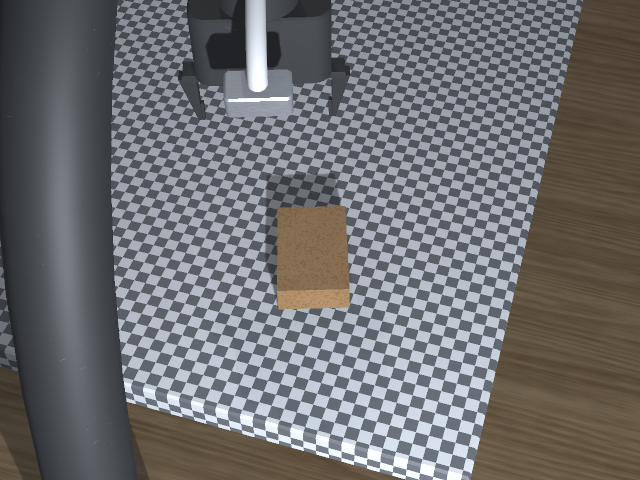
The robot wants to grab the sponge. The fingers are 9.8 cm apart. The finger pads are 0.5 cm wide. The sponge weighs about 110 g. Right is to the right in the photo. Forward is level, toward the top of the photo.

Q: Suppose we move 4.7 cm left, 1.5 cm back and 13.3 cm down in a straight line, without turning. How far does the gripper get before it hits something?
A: About 11.5 cm
